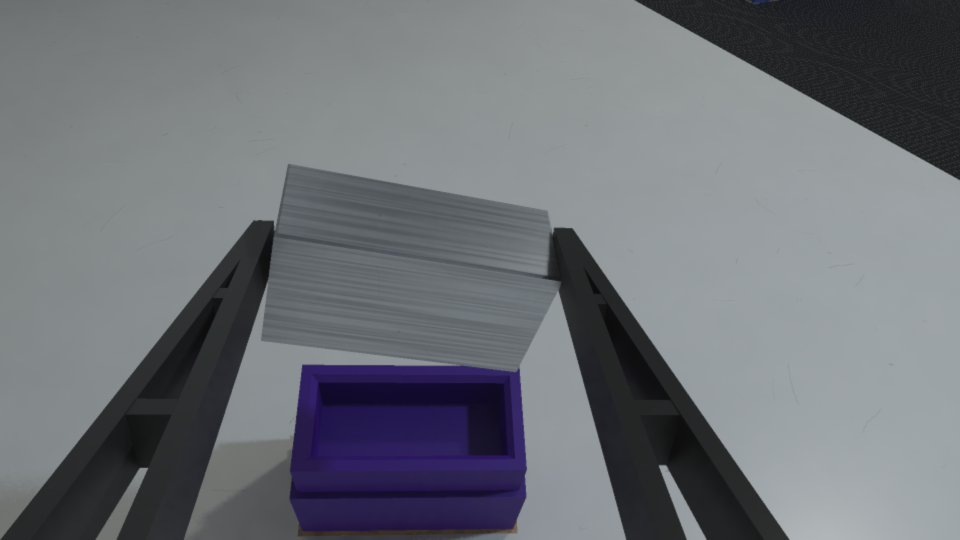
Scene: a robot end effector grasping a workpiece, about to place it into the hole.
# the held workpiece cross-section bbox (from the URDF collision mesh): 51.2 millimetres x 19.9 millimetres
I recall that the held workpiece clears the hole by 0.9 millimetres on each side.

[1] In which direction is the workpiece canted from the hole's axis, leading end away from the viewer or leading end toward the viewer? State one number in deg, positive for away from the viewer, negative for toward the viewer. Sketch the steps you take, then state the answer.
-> Leading end at (394, 320)
20 mm back along its center line: (415, 252)
If it were straight, that would be at (392, 265)
The difference has a component of 15.4 px away from the viewer
At about 4.33 px/mm, that's 15.4 / 4.33 = 3.6 mm
Its tail end leans asin(3.6 / 20) = 10° that way, so its leading end points toward the viewer
=> -10

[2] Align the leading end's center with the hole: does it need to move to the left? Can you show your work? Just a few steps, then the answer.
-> Leading end at (394, 320), hole at (411, 415)
Gap along the axis ≈ 58.0 mm
Pushed straight in, it lands at (396, 429)
Its miss has a component of 14.4 px to the left
Scale that way ≈ 3.67 px/mm
Offset = 14.4 / 3.67 = 3.9 mm
=> No

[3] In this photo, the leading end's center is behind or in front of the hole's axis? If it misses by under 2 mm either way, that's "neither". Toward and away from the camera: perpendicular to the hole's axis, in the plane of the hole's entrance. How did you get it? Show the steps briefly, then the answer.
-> Leading end at (394, 320), hole at (411, 415)
Gap along the axis ≈ 58.0 mm
Pushed straight in, it lands at (396, 429)
Its miss has a component of 13.5 px toward the viewer
Scale that way ≈ 3.43 px/mm
Offset = 13.5 / 3.43 = 3.9 mm
=> In front

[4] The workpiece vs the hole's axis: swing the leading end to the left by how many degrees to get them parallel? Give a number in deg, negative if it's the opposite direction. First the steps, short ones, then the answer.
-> Leading end at (394, 320)
20 mm back along its center line: (415, 252)
If it were straight, that would be at (392, 265)
The difference has a component of 22.3 px to the right
At about 5.35 px/mm, that's 22.3 / 5.35 = 4.2 mm
Its tail end leans asin(4.2 / 20) = 12° that way, so its leading end points to the left
=> -12

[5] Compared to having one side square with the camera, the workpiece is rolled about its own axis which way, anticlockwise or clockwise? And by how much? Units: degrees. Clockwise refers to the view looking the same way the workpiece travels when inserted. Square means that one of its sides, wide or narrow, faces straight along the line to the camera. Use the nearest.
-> 12° anticlockwise
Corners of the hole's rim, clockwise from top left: (317, 379), (504, 380), (508, 453), (309, 453)
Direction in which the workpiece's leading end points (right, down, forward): [-0.28, 0.70, 0.66]
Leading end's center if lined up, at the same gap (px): (413, 304)
